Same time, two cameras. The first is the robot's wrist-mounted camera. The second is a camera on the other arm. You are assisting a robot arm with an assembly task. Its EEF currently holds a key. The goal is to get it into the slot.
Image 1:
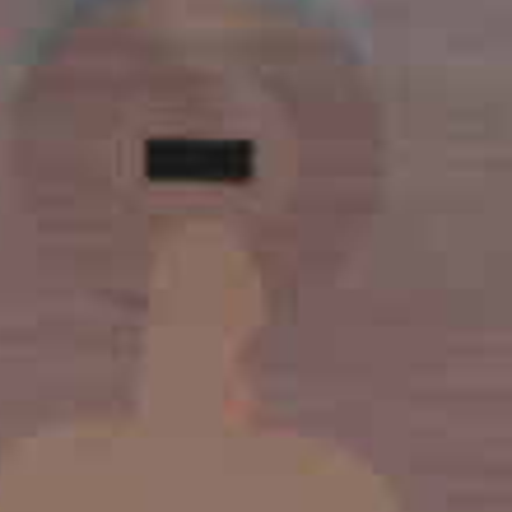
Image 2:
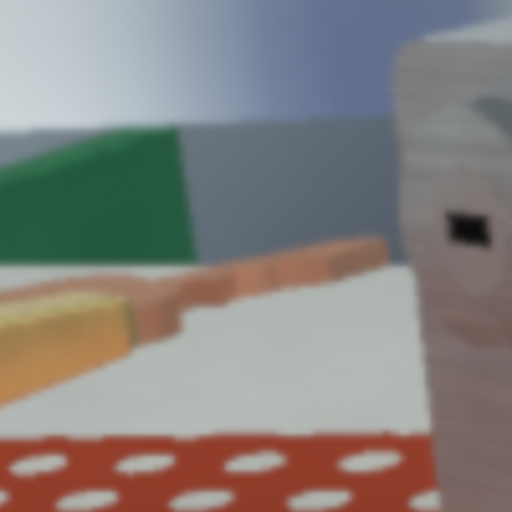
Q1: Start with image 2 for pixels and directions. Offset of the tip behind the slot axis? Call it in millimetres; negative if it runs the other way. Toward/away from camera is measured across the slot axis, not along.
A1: -0.6
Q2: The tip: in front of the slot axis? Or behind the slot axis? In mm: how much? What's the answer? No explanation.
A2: In front, 0.6 mm
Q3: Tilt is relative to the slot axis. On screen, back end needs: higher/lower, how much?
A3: Lower, 2°
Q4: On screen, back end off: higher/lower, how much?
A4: Higher, 2°
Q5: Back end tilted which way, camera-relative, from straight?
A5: Away from the camera.
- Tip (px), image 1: x=213, y=240
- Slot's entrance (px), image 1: x=198, y=160
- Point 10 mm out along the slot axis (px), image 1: x=202, y=236
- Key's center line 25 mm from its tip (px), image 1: x=196, y=465
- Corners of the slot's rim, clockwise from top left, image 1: x=144, y=135, x=255, y=140, x=252, y=184, x=142, y=179
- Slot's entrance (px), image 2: x=469, y=229
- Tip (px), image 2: x=382, y=252
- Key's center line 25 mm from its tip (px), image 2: x=147, y=301
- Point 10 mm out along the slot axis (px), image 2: x=384, y=251
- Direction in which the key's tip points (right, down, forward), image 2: [0.87, -0.27, 0.41]
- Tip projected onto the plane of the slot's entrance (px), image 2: x=472, y=228
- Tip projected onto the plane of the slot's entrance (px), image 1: x=209, y=158
